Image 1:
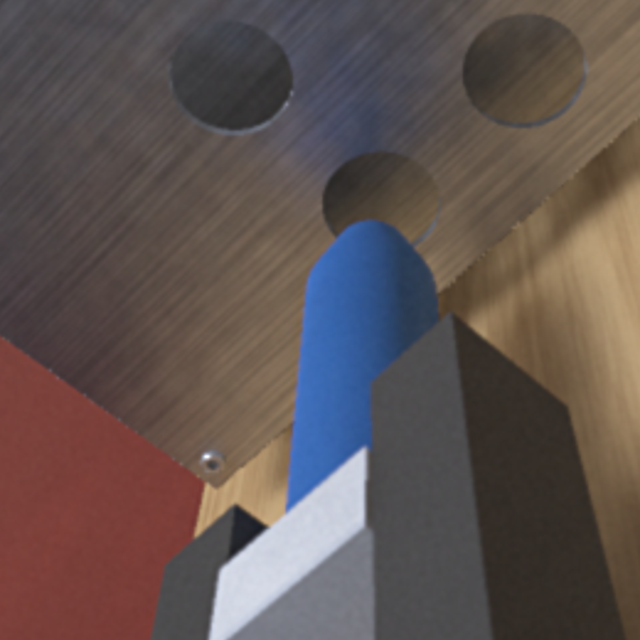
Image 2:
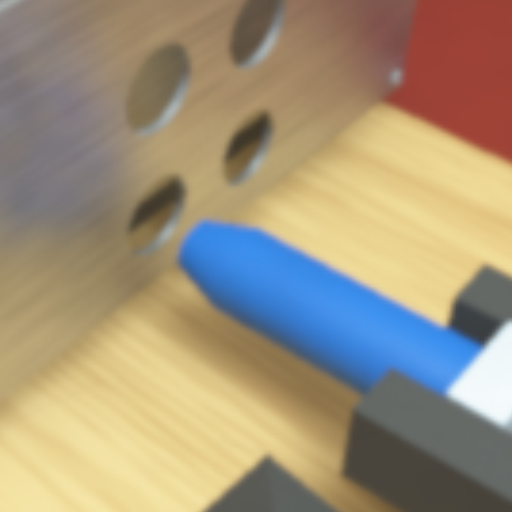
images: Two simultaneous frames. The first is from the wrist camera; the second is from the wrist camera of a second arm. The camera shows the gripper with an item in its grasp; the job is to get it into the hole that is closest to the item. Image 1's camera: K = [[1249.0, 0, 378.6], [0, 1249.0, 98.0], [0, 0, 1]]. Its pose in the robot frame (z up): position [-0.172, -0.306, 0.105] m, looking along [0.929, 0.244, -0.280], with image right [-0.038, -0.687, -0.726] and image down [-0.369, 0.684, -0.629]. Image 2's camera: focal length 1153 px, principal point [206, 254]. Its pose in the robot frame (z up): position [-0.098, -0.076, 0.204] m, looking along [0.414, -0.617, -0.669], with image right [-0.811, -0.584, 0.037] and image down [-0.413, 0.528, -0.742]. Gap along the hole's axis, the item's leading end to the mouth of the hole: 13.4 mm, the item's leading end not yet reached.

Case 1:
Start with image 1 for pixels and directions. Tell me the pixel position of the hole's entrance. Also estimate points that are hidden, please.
[381, 204]
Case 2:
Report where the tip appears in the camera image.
[371, 253]
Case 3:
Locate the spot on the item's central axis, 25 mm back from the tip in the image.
[371, 340]
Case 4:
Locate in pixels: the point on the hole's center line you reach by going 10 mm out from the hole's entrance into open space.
[381, 233]
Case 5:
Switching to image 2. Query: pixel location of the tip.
[195, 245]
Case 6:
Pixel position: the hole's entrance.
[157, 214]
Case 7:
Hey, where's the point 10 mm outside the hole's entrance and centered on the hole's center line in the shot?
[191, 233]
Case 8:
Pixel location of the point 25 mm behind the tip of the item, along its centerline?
[285, 295]
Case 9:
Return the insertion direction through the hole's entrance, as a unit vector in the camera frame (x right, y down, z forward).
[-0.78, -0.44, 0.45]
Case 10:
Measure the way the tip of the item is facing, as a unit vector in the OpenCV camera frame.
[-0.78, -0.44, 0.45]
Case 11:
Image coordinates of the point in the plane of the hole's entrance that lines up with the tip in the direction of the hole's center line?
[150, 220]
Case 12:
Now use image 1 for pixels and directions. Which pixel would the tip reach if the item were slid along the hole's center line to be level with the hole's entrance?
[371, 214]
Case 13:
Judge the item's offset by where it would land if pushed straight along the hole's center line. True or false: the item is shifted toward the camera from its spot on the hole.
False
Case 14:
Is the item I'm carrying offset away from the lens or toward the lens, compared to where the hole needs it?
It's offset away from the lens.
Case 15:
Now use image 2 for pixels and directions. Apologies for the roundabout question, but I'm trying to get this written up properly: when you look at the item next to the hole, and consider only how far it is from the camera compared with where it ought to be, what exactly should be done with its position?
Move it farther from the camera
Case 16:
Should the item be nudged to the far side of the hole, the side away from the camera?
Yes
